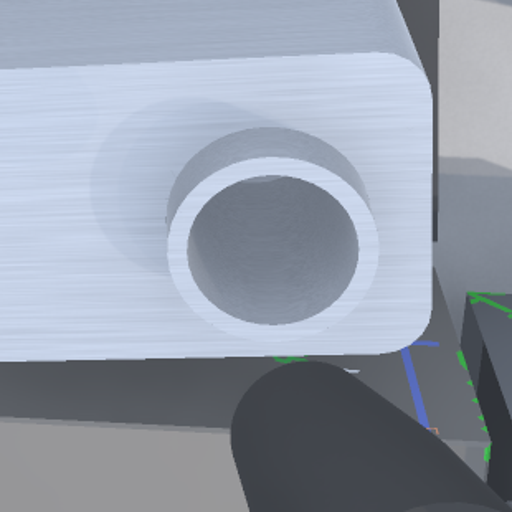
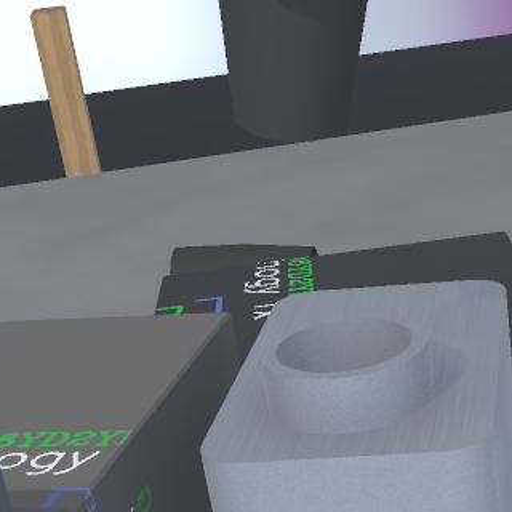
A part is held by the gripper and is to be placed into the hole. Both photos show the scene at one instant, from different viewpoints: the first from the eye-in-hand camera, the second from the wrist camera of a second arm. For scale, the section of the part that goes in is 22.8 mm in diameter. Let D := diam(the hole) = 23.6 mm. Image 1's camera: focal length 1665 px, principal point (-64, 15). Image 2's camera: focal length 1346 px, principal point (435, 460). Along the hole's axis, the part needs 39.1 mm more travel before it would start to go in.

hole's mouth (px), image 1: (272, 251)
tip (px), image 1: (304, 433)
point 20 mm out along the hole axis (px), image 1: (282, 326)
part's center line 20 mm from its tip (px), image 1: (357, 506)
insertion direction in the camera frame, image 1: [0.12, -0.35, 0.93]
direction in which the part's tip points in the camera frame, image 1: [-0.06, -0.14, 0.99]
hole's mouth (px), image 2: (343, 344)
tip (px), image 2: (291, 116)
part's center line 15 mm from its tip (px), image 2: (292, 22)
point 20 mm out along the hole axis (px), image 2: (327, 230)
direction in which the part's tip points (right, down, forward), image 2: [-0.08, 0.77, 0.63]
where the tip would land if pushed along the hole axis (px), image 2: (325, 347)
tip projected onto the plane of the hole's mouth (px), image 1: (280, 269)
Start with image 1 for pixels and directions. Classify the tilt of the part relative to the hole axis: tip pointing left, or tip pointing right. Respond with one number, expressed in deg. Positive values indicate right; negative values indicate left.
-12
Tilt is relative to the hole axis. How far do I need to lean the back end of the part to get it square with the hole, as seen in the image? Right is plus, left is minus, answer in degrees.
-12°
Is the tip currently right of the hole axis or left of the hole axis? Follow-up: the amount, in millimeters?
right, 1 mm
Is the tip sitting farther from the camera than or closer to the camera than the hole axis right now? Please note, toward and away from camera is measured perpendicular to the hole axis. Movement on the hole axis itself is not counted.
farther
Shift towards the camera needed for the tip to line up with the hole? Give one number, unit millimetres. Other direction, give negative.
3
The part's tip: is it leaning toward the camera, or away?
away
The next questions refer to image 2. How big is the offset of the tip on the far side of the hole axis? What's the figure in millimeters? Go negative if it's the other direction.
0
